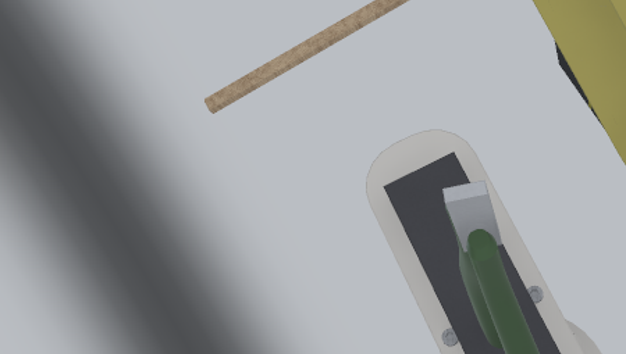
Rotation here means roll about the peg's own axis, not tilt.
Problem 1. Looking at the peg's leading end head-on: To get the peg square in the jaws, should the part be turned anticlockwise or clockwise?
Anticlockwise
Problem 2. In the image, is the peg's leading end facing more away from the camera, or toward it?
Toward
